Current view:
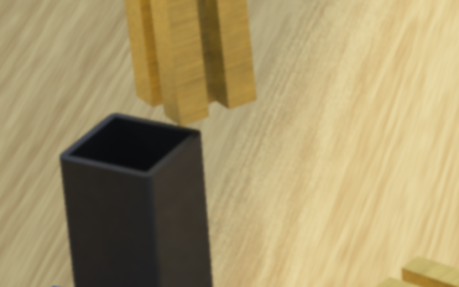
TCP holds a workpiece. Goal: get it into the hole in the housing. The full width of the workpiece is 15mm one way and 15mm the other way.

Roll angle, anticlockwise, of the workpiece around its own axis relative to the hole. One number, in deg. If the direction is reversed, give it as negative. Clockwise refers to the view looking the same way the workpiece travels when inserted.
-29.3
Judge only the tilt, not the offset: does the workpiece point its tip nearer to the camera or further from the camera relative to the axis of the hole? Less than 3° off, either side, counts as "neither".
neither
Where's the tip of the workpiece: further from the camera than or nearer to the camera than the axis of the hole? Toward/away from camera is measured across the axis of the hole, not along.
Further
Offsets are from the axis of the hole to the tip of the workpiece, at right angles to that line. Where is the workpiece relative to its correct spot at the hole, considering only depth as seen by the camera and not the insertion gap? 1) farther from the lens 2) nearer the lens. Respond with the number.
1
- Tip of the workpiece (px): (196, 98)
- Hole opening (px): (130, 143)
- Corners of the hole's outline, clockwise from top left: (67, 155), (115, 116), (193, 132), (146, 172)
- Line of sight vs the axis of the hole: 62.5°
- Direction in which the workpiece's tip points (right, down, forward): [0.05, 0.84, 0.54]
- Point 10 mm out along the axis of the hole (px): (125, 90)
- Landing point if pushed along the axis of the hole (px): (197, 107)
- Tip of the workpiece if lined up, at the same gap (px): (129, 134)
